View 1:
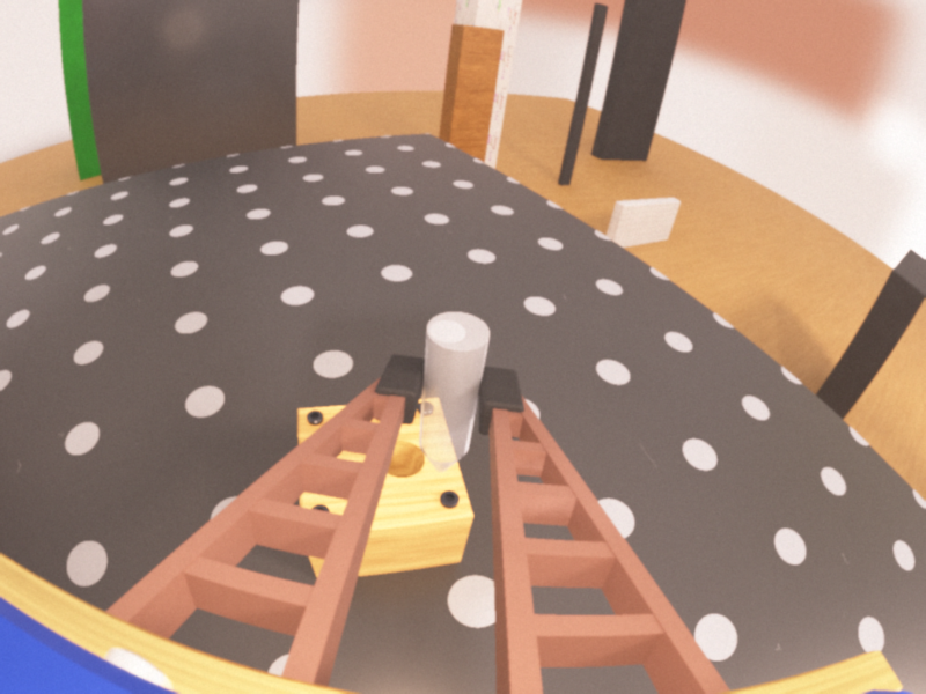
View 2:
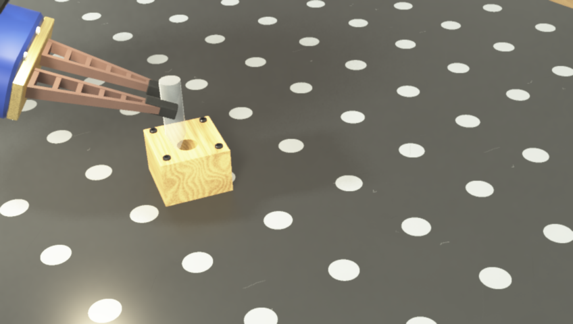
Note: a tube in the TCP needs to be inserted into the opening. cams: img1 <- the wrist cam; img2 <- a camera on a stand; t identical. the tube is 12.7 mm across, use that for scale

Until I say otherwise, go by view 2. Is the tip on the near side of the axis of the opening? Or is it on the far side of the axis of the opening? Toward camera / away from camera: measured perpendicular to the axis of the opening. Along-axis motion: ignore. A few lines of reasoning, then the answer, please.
View 2: tip at [177, 148], opening at [187, 144]
View 1: tip at [440, 467], opening at [401, 458]
Let g be the gap along the axis, d the offset away from view 2's camera, and s the offset to the right in view 2
s ≈ -6.2 mm
In view 2 it looks -1.5 mm out along the axis: 0.84 g + 0.54 d = -1.5
In view 1 it looks 10.7 mm across the axis (right is positive): -1.0 d + 0.02 s = 10.7
Solving: g = 5.2 mm, d = -10.8 mm
Answer: near side
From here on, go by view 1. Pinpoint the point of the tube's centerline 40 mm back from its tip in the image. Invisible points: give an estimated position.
[454, 357]
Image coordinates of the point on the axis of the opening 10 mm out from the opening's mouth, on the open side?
[402, 437]
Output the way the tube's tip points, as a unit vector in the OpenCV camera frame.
[-0.11, 0.76, 0.64]
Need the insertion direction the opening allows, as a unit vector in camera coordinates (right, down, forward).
[-0.12, 0.76, 0.63]
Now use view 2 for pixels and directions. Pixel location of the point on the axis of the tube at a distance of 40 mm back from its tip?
[170, 91]
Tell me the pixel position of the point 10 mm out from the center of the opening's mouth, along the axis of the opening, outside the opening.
[185, 131]
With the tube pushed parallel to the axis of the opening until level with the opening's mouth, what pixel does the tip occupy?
[178, 155]
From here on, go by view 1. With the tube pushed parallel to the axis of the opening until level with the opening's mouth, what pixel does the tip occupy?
[439, 478]
